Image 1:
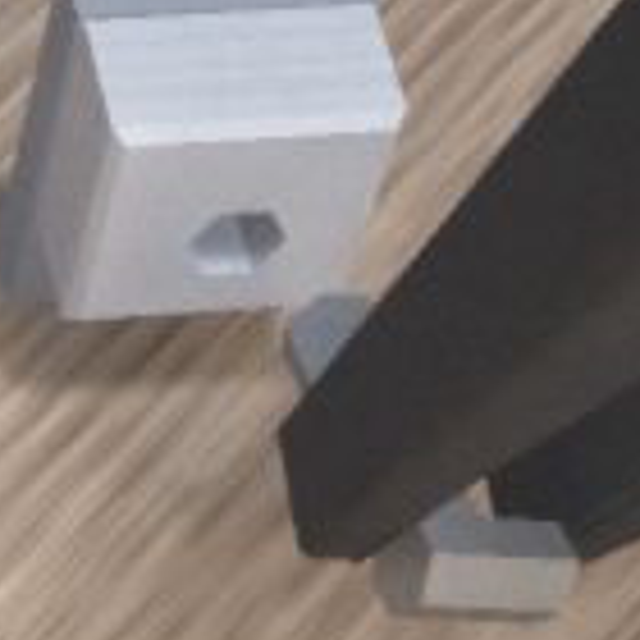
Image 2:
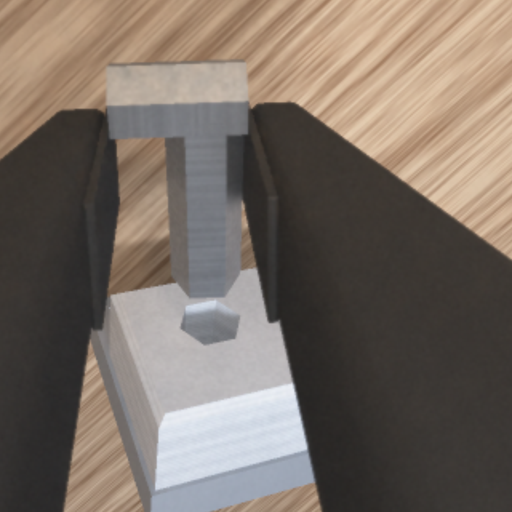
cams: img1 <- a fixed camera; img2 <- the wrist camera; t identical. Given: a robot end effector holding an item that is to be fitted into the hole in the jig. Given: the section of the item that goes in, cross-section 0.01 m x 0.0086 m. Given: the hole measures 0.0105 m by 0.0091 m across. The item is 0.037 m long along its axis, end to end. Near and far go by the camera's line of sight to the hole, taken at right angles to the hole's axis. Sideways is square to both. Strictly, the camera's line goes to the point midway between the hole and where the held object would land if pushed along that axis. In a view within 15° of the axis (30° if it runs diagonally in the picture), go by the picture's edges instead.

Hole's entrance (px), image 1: (236,243)
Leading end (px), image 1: (324,322)
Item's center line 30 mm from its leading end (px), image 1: (436,548)
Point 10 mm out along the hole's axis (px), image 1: (257,320)
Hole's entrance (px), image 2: (210,321)
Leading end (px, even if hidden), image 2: (205,277)
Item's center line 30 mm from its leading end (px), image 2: (204,113)
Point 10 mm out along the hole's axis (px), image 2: (215,275)
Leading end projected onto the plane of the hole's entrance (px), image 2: (198,354)
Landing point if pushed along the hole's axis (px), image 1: (288,200)
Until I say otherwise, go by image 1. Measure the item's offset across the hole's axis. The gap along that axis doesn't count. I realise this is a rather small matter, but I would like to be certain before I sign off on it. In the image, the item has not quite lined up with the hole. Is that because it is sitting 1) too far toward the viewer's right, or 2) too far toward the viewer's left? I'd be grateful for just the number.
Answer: 1
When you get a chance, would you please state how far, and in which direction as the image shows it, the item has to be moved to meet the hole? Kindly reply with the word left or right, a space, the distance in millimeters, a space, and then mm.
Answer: left 6.0 mm
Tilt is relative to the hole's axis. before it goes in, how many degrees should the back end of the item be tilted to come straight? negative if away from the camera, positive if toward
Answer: -2°
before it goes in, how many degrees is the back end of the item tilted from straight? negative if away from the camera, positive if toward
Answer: +2°
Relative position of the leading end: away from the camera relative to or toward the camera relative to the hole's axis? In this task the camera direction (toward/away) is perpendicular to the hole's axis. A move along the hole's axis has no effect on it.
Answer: Toward
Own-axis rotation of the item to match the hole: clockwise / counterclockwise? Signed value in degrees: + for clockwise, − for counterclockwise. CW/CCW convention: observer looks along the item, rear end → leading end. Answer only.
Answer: -17
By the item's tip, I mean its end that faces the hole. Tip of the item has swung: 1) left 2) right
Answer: 1
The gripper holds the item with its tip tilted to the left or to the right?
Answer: The tip is tilted to the left.
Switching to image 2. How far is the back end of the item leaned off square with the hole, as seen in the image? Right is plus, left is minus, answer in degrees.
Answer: -4°
